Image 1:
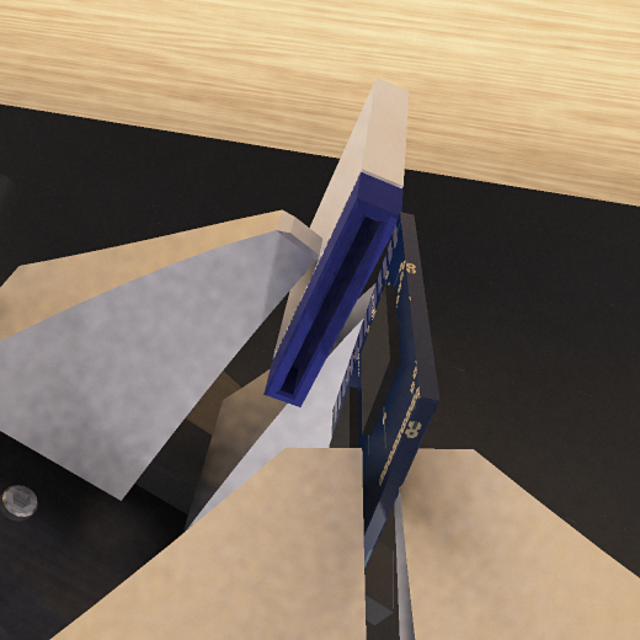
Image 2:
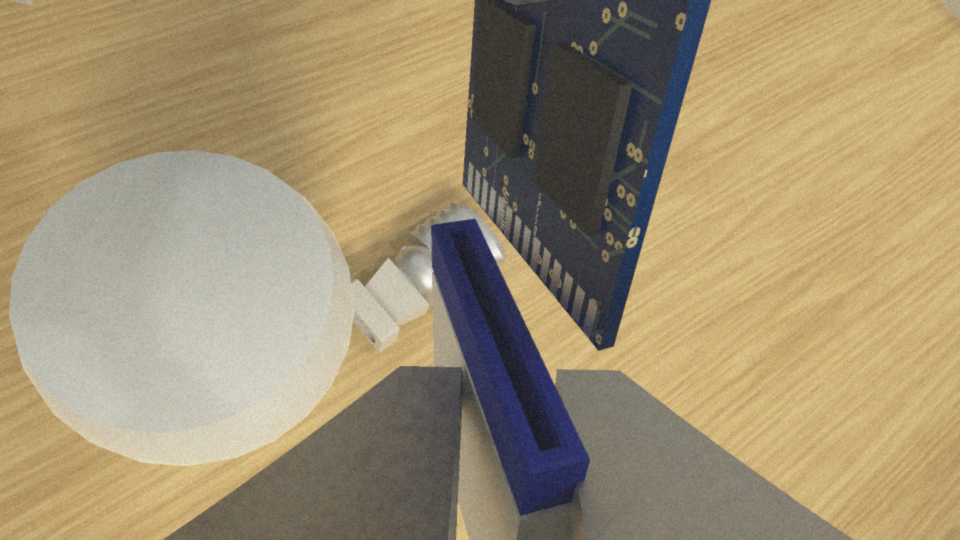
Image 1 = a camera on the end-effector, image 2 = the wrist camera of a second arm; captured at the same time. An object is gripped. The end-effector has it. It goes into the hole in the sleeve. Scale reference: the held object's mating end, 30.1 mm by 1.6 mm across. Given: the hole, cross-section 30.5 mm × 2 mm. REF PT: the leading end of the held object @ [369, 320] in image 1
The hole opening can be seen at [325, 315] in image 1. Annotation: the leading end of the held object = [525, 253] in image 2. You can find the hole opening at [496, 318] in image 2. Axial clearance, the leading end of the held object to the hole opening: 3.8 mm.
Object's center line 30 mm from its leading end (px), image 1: [375, 517]
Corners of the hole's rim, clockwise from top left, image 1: [365, 218], [380, 224], [292, 397], [279, 392]
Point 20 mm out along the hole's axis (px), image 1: [304, 429]
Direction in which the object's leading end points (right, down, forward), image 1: [0.01, -0.57, 0.82]
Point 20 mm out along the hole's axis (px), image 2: [509, 141]
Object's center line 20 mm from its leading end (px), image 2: [553, 60]
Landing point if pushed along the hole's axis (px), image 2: [522, 281]
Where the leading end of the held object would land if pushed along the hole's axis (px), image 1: [371, 301]

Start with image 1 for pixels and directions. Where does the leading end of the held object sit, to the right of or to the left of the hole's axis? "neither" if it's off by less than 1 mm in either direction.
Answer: Right

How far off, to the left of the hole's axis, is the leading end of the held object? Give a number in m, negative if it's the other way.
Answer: -0.005

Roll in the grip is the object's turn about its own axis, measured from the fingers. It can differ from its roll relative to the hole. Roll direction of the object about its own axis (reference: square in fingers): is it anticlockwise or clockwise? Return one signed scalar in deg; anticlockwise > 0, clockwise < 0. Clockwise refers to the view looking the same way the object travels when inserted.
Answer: -15

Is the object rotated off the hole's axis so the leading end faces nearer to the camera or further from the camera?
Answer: Further

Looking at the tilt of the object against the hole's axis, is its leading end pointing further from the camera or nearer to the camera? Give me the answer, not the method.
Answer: Further

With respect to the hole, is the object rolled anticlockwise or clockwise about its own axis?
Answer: Anticlockwise

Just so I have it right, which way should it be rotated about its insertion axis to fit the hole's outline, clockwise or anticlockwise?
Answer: Clockwise

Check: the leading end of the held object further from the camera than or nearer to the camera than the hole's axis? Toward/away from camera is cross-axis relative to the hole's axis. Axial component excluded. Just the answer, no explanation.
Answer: Nearer

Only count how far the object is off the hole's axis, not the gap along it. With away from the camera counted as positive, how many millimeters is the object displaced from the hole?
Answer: -3 mm

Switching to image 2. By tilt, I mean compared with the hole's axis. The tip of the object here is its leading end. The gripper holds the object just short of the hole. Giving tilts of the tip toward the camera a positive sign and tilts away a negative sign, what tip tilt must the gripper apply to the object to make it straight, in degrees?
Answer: -5°

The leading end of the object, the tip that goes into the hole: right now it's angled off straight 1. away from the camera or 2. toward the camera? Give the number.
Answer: 2
